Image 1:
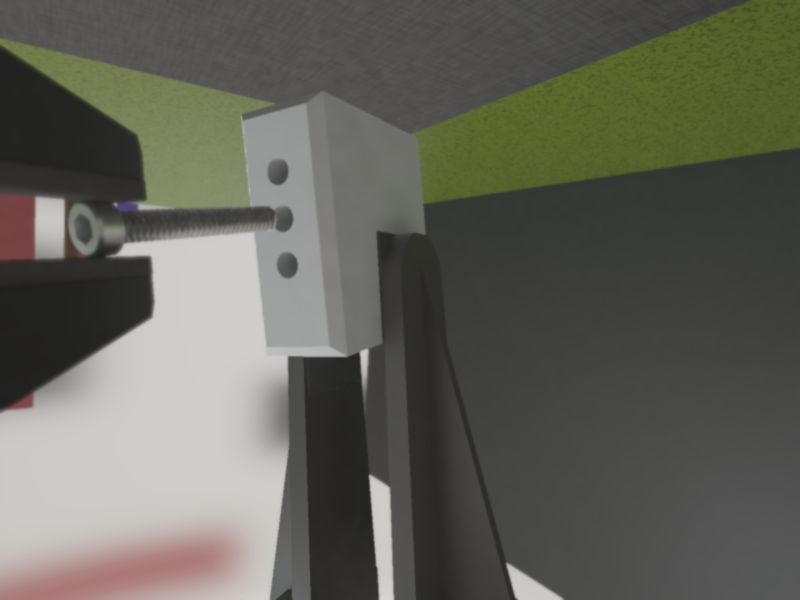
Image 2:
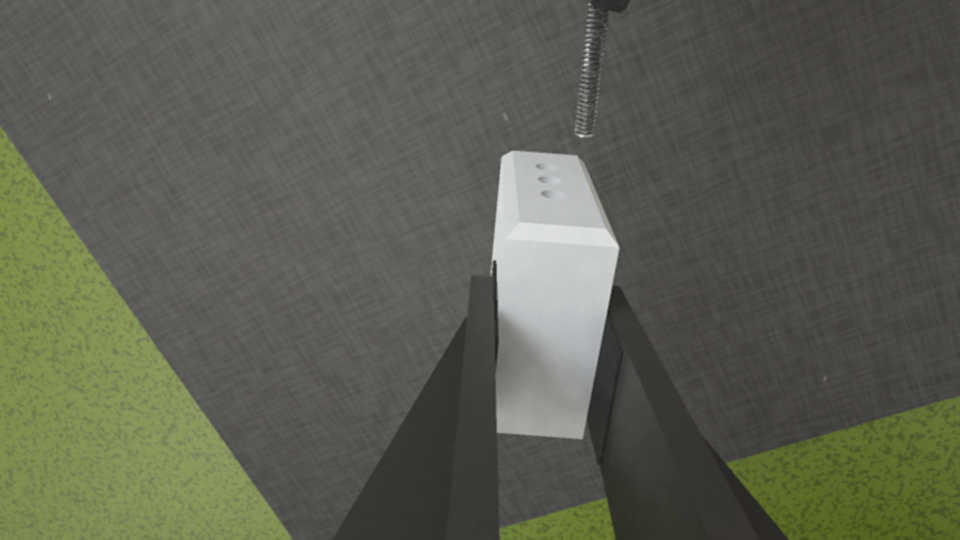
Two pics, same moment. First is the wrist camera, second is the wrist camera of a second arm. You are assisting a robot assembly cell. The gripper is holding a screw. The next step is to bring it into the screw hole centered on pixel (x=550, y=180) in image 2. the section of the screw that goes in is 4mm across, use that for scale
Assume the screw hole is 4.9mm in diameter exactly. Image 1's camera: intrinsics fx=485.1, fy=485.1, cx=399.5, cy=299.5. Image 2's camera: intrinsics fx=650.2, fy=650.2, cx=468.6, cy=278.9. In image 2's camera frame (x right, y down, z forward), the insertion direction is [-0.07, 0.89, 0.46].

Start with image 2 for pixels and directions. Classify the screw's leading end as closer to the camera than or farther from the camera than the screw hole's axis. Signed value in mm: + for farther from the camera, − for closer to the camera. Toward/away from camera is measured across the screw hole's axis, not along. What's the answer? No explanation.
-0.4
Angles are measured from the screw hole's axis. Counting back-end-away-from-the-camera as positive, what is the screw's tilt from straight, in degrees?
-5 degrees
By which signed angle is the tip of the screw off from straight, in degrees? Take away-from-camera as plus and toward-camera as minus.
+5°
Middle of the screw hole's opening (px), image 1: [282, 218]
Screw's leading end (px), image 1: [268, 218]
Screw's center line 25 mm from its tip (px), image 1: [111, 227]
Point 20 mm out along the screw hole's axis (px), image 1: [191, 211]
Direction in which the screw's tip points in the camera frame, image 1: [0.47, -0.19, 0.86]
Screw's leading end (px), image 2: [584, 133]
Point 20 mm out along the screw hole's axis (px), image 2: [563, 75]
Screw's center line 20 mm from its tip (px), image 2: [597, 21]
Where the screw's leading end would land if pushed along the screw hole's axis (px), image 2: [576, 183]
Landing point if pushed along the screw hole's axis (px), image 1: [306, 221]
